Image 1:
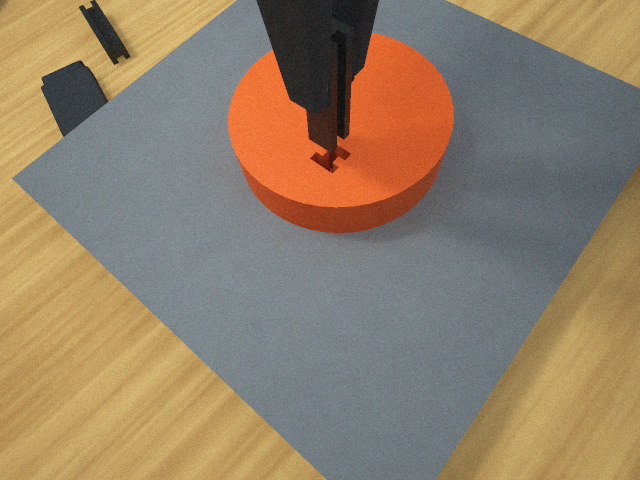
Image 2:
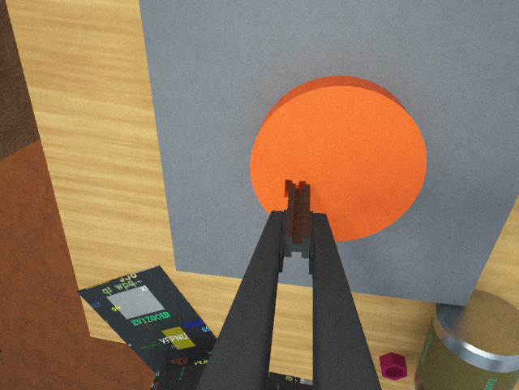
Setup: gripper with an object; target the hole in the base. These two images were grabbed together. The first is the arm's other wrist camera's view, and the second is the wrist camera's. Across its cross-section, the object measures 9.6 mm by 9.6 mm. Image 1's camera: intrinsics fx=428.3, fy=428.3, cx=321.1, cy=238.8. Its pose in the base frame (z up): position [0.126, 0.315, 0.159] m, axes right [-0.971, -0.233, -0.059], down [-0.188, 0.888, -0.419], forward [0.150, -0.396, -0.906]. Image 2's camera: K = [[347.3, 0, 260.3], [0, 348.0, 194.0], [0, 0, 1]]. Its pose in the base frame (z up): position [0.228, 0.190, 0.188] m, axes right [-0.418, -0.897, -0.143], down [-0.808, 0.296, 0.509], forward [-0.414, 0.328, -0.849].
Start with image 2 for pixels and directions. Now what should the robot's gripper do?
Roll the object 2° clockwise, as seen from its tail end. Move the object 2.3 mm left and 2.3 mm away from the camera. Then push it straight in.
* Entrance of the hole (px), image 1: [330, 156]
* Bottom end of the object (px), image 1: [329, 136]
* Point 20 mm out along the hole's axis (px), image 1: [327, 116]
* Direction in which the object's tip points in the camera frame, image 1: [0.03, 0.43, 0.90]
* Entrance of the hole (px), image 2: [295, 189]
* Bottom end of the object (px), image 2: [299, 192]
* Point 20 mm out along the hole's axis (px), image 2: [292, 211]
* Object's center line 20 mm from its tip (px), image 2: [298, 216]
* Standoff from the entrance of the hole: 6.4 mm
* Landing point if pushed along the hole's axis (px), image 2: [300, 185]
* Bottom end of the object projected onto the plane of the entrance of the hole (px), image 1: [329, 148]
